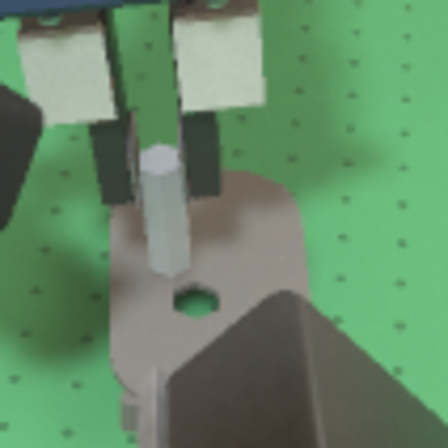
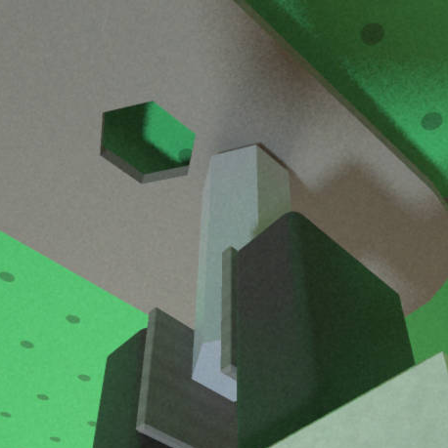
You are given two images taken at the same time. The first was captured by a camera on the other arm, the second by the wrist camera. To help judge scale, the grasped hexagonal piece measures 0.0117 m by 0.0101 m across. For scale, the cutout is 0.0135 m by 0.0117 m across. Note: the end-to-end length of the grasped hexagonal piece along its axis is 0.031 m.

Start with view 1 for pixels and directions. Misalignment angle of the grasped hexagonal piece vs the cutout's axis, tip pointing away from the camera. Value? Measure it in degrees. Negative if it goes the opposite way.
0
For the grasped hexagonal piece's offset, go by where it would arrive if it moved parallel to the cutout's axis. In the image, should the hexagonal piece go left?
No
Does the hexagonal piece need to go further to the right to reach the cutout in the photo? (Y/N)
Y
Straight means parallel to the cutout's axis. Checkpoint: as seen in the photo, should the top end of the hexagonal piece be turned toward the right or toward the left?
right
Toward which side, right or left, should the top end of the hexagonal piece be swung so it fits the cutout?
right
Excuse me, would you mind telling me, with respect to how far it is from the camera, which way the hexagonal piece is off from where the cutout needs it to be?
Too far from the camera
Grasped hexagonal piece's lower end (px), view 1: [170, 261]
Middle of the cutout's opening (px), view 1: [195, 300]
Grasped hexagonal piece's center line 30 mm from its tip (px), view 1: [160, 163]
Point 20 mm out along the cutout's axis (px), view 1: [199, 237]
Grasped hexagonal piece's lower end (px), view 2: [244, 182]
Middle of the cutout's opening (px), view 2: [146, 145]
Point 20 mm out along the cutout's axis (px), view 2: [119, 259]
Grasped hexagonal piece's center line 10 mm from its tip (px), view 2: [245, 232]
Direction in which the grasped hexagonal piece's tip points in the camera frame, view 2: [0.00, -0.77, 0.64]
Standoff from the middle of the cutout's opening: 2.2 mm
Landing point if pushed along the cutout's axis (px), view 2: [246, 171]
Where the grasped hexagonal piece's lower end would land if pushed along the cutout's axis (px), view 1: [170, 267]
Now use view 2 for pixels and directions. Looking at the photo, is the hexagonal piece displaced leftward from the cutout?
No
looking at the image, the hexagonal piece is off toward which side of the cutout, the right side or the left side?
the right side
